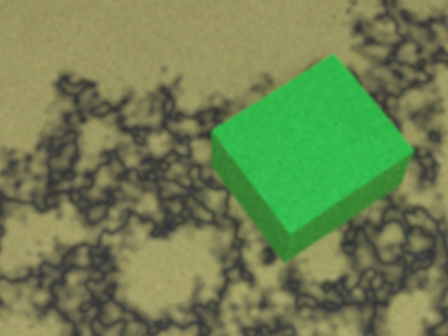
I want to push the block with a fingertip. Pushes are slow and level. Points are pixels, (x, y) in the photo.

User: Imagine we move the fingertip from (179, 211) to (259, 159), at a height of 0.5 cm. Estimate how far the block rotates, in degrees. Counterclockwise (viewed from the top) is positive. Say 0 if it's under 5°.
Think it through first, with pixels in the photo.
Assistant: In the photo, it goes mostly right.
The center of mass is at (309, 158). Projected to the push's height, it's at (306, 171).
The push's line passes above the center of mass.
Pushing right, above the center of mass, turns it clockwise.
Answer: -13
